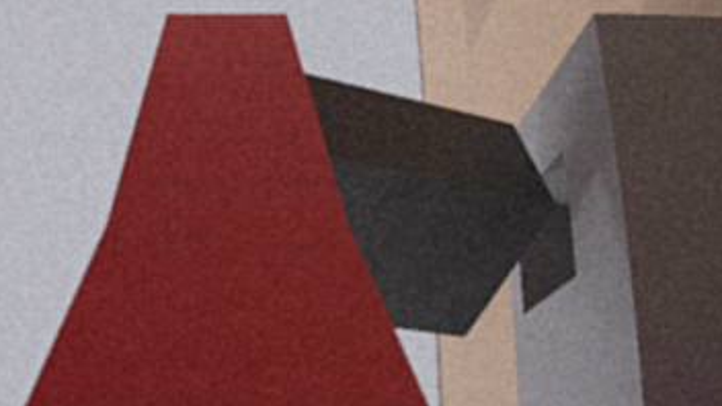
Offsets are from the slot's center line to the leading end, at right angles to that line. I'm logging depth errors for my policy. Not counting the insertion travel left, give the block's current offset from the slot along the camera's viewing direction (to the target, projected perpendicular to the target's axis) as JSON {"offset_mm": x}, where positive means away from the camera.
{"offset_mm": -10}

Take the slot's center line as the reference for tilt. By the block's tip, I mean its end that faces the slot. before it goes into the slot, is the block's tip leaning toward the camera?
no

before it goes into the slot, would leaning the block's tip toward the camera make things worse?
no

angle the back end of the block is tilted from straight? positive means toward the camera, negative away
+18°

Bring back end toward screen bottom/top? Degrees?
Toward screen bottom, 10°

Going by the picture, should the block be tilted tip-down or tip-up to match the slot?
tip-up

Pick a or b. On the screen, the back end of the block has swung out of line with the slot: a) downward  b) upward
b

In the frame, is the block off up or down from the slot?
up

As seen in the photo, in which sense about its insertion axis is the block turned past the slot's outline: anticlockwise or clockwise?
anticlockwise
